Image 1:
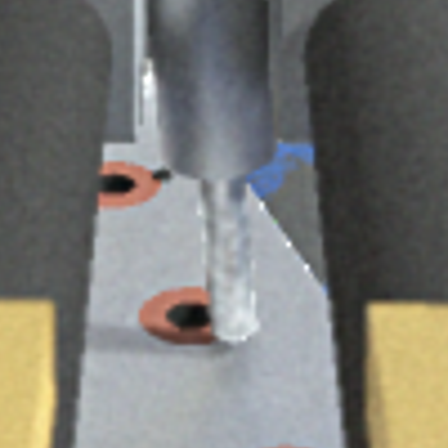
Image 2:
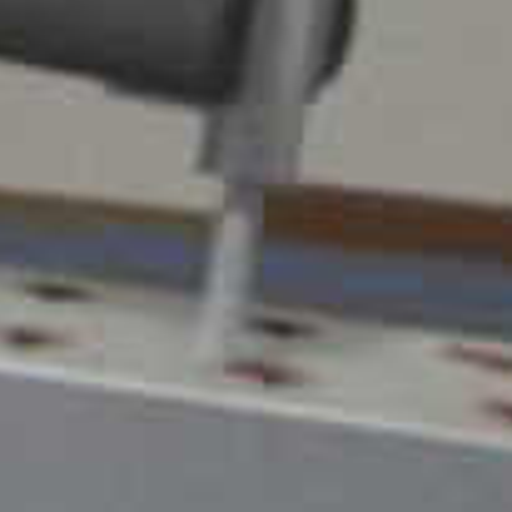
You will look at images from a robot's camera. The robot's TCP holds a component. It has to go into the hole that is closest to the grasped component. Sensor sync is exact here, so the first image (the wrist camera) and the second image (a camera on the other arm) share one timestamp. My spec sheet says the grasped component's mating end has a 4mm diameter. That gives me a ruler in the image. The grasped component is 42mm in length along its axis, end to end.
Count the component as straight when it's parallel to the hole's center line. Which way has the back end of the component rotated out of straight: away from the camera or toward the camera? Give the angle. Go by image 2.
Away from the camera, 4.9°
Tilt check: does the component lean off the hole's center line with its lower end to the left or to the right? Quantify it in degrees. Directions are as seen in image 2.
Left, 0.2 deg
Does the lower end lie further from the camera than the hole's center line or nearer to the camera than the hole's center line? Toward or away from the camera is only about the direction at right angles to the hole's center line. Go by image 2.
Nearer
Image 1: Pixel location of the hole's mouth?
(191, 316)
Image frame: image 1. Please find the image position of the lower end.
(234, 332)
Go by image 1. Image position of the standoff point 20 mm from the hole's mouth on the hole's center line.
(192, 113)
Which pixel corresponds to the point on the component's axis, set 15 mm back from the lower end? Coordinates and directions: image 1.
(221, 181)
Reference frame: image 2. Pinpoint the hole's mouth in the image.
(271, 374)
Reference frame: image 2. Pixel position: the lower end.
(217, 357)
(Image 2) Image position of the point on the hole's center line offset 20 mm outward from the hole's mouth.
(301, 177)
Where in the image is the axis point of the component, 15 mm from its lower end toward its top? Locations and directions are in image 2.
(240, 207)
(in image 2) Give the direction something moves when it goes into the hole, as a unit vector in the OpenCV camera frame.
[-0.14, 0.95, 0.28]
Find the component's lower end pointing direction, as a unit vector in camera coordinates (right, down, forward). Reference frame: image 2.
[-0.15, 0.97, 0.20]
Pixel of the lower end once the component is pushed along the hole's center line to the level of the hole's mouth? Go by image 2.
(215, 370)
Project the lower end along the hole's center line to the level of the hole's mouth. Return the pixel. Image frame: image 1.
(234, 345)
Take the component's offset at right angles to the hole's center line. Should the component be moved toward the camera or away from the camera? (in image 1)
away from the camera
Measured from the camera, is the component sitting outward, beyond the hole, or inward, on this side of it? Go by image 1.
Inward
